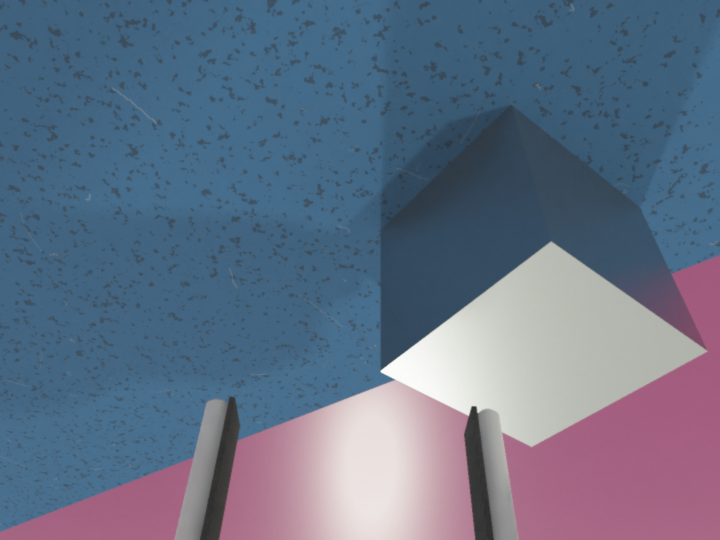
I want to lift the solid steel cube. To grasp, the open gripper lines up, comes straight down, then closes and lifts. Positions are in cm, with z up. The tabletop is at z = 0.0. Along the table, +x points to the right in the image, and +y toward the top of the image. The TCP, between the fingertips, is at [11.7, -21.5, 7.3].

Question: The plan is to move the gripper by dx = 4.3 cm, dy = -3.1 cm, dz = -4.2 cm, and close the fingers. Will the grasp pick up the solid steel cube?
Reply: No.

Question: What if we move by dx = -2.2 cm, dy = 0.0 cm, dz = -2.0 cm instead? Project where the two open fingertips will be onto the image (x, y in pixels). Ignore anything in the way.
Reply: [157, 338] and [365, 346]

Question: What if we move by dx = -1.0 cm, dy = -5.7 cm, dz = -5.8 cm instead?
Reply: [257, 361] and [401, 366]

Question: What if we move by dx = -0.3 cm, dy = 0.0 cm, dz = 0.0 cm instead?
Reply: [224, 410] and [453, 419]
